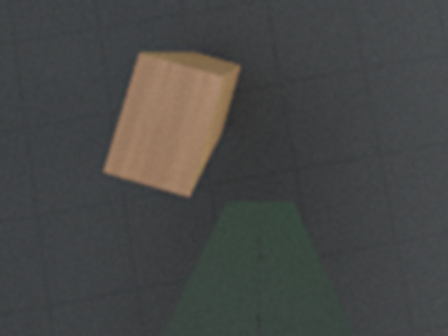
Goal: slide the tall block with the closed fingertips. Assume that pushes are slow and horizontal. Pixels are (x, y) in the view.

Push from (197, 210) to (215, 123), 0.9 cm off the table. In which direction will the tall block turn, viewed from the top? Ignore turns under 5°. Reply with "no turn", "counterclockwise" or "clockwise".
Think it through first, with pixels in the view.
In the view, it goes mostly up.
The center of mass is at (191, 103). Projected to the push's height, it's at (204, 93).
The push's line passes right of the center of mass.
Pushing up, right of the center of mass, turns it counterclockwise.
Answer: counterclockwise
